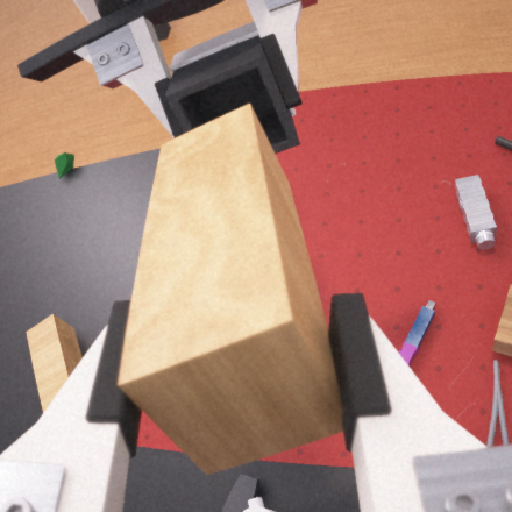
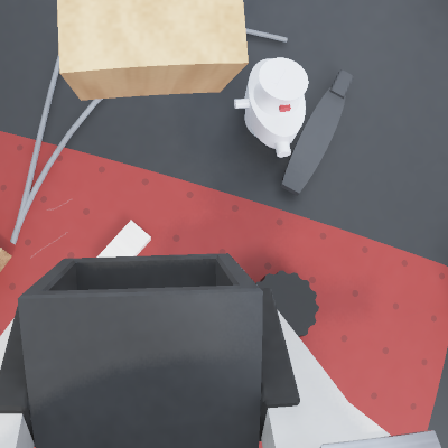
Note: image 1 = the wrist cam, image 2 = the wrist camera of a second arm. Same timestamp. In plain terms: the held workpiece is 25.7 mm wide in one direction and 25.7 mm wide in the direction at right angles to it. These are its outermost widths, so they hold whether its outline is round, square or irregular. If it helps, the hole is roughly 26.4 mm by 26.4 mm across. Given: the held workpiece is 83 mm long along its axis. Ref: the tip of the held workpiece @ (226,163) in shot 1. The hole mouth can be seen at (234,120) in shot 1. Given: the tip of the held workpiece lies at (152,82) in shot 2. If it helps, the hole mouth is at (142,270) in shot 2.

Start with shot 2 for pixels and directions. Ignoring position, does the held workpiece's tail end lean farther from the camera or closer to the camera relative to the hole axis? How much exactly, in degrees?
0 deg

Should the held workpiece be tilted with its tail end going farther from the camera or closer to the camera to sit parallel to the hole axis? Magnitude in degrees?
0 deg

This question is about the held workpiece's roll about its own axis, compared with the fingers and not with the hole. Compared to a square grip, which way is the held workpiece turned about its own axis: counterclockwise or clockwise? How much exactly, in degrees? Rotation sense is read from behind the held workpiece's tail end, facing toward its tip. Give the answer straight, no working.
23 deg counterclockwise
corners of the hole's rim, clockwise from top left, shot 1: (178,100), (257,68), (287,140), (213,169)
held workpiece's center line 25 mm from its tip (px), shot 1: (229,209)
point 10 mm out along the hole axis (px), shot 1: (234,132)
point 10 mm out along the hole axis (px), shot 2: (140,208)
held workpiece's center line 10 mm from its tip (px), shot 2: (148,23)
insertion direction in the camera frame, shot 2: [0.03, 0.98, 0.17]
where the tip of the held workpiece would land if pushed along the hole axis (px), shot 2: (157,270)
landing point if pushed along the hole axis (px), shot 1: (227,123)
